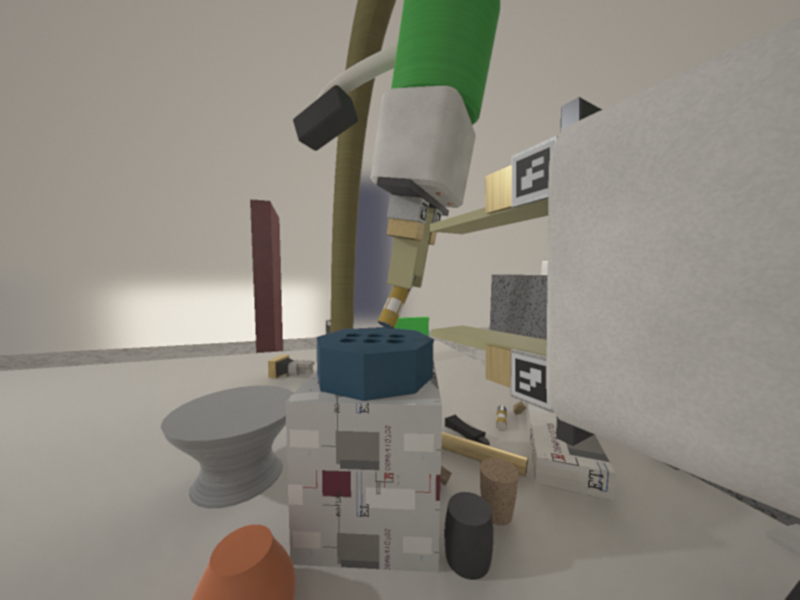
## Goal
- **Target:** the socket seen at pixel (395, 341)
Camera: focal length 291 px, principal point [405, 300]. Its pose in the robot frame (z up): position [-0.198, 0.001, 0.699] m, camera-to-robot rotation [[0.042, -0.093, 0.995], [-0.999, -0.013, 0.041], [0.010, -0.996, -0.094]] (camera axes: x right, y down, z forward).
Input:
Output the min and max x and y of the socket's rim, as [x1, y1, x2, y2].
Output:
[386, 338, 404, 343]

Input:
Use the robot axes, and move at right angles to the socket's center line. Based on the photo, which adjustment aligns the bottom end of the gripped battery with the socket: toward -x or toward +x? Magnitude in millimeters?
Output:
Hard to tell from this view: somewhere between 2.0 mm -x and 12.0 mm +x. I'd look again from closer, or from another side.

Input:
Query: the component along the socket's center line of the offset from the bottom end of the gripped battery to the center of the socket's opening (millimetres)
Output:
13.2

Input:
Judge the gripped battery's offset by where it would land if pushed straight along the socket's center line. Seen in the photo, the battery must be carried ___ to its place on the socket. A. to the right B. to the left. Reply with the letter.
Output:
A

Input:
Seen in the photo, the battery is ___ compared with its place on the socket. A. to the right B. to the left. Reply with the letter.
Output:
B

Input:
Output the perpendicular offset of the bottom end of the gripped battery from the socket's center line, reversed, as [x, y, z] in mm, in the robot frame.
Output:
[3.1, -7.9, 0.0]

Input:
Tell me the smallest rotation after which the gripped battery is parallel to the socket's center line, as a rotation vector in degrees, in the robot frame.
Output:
[-21, -28, 0]

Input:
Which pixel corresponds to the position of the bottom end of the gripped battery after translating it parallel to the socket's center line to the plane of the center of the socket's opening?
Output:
[385, 341]

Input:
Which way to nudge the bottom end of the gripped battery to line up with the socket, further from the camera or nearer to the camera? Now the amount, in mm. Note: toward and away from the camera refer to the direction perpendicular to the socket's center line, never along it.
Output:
Hard to tell from this view: probably between 9.0 mm nearer and 6.0 mm further. I'd look again from closer, or from another side.

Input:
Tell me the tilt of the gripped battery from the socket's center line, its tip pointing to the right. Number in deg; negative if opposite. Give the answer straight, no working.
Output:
-22.7

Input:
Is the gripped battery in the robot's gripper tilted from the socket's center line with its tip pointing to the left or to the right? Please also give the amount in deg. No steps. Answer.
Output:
22.7° left

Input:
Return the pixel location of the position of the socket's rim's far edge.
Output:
[395, 338]

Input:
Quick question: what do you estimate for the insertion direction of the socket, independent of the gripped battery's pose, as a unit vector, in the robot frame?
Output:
[0.00, 0.00, -1.00]

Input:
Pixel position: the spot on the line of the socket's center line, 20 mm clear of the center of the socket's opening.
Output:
[395, 316]

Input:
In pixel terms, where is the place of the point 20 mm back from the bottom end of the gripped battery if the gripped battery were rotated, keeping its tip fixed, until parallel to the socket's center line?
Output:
[385, 300]

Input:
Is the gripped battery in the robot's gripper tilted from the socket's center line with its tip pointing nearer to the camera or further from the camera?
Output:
nearer

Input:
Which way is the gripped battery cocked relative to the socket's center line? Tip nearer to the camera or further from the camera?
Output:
nearer

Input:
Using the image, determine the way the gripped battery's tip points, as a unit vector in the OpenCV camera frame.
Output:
[-0.37, 0.86, -0.36]

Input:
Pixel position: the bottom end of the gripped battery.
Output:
[385, 325]

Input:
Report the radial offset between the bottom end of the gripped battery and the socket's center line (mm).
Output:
8.5
